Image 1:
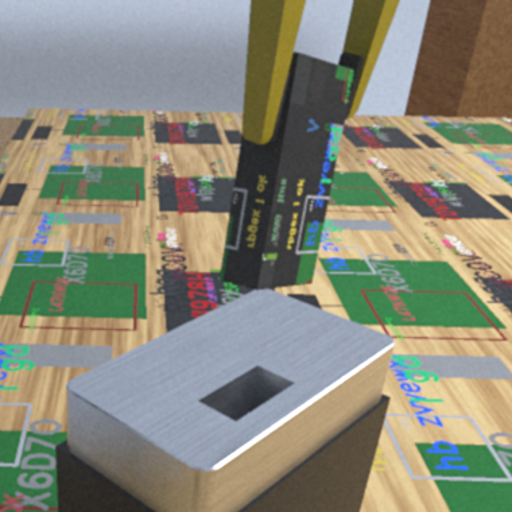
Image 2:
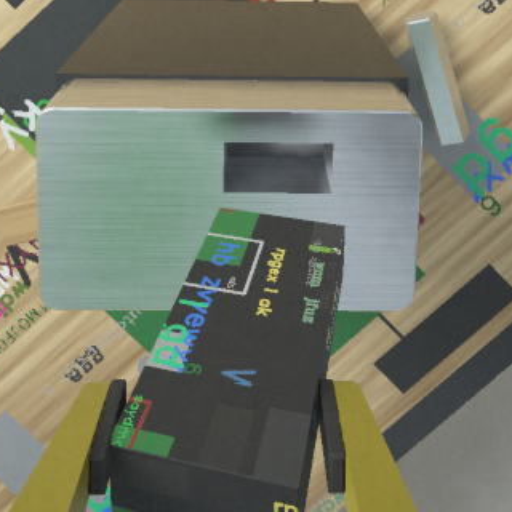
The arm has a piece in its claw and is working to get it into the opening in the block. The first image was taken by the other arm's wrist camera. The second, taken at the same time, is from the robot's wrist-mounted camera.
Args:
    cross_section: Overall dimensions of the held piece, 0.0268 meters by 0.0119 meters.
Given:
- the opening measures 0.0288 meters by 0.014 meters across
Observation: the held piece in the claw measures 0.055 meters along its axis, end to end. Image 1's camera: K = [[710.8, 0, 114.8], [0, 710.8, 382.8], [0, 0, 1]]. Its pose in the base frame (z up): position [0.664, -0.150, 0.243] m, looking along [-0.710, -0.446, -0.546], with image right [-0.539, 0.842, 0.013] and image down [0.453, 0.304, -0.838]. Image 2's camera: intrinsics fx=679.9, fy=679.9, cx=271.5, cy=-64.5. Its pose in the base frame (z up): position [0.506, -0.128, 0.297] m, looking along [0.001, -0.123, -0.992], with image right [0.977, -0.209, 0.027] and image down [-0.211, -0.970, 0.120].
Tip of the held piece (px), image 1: (266, 282)
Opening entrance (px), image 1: (247, 391)
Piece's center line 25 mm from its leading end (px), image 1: (284, 186)
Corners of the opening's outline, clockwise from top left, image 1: (197, 400), (257, 365), (295, 383), (236, 421)
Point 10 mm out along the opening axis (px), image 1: (251, 362)
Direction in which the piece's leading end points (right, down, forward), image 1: [-0.11, 0.94, 0.32]
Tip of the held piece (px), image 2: (281, 240)
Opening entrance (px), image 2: (278, 168)
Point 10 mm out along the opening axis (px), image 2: (279, 186)
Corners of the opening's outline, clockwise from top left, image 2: (223, 142), (333, 143), (331, 193), (223, 192)
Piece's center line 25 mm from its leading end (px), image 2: (252, 332)
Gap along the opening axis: 35.4 mm
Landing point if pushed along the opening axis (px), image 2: (275, 164)
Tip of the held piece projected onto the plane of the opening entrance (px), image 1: (251, 392)
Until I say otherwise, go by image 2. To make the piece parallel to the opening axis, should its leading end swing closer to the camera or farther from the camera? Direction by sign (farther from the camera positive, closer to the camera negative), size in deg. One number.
5
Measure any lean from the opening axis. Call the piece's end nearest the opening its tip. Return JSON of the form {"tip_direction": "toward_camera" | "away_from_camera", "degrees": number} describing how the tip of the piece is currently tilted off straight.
{"tip_direction": "toward_camera", "degrees": 5}
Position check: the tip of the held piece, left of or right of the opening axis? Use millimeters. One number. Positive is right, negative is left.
-0.6
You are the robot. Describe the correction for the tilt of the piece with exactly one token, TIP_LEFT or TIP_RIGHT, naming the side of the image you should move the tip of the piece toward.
TIP_LEFT
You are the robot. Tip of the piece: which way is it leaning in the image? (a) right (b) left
a
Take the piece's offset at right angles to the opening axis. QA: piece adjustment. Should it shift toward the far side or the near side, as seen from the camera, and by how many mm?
Far side, 1.0 mm
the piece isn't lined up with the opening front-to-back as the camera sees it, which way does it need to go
back, away from the camera
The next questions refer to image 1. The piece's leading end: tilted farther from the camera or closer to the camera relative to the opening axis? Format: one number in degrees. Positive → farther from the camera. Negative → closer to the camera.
-15
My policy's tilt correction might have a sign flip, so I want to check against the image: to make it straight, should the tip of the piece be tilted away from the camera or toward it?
The tip should be tilted away from the camera.
